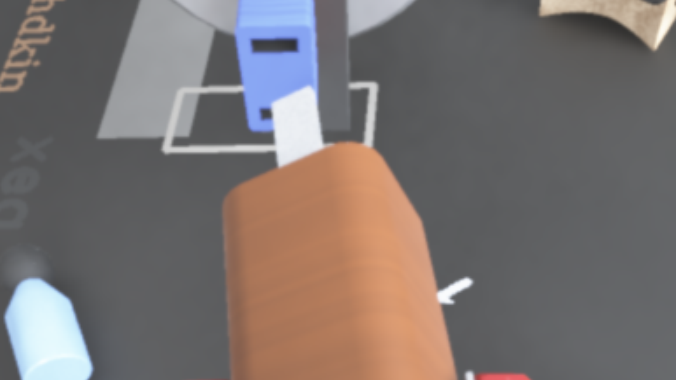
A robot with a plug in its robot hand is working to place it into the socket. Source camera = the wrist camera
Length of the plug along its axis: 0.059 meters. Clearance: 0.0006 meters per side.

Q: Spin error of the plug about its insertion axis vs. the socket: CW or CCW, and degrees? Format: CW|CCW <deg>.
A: CCW 24

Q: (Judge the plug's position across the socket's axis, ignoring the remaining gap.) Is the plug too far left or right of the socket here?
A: right

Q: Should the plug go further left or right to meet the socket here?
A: left

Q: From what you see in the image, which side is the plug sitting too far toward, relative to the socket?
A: The right

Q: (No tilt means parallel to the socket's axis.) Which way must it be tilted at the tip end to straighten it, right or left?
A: right

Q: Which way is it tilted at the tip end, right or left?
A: left

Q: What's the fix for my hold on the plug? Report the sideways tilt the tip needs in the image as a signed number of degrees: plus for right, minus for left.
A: 6°

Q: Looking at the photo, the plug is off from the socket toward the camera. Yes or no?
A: Yes

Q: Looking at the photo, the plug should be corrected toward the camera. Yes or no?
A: No

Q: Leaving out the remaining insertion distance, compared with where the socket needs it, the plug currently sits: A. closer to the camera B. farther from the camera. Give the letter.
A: A

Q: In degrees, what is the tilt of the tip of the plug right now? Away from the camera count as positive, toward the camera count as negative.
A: -4°

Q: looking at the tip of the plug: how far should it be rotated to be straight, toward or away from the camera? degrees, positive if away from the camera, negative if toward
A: +4°

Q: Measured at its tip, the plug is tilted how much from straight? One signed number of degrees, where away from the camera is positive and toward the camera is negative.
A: -4°
